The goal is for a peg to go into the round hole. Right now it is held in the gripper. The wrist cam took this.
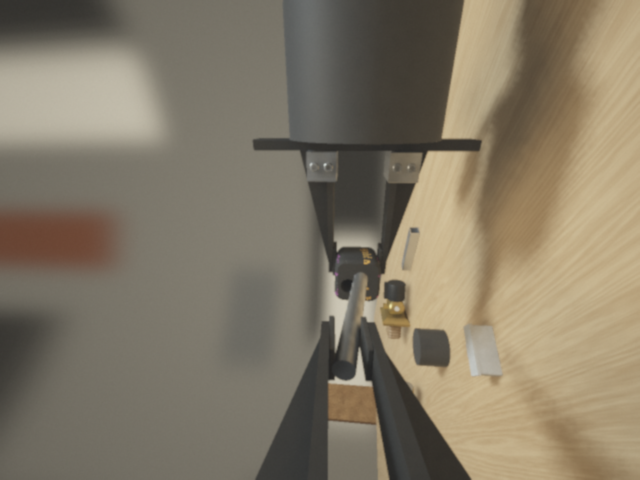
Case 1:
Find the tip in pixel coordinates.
(360, 278)

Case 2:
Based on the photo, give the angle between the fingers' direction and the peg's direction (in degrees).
10.3°

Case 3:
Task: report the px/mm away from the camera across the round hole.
1.5

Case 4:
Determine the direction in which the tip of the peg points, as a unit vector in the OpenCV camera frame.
[0.19, -0.27, 0.94]

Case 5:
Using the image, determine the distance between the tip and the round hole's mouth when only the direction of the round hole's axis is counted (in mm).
10.6 mm

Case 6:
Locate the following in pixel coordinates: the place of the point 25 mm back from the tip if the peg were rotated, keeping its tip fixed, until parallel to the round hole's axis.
(363, 298)

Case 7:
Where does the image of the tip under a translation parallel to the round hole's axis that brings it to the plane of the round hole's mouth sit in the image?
(359, 271)

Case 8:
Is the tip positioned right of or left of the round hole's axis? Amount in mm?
Right, 8.0 mm

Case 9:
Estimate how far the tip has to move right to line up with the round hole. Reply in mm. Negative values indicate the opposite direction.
-8.0

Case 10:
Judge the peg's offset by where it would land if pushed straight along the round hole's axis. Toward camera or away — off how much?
9.0 mm toward the camera.

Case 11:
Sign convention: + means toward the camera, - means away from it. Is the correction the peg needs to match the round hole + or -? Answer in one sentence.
The correction is -.

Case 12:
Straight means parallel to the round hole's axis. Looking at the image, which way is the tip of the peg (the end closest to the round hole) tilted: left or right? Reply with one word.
right

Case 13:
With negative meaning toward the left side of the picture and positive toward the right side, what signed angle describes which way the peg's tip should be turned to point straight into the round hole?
-6.6°
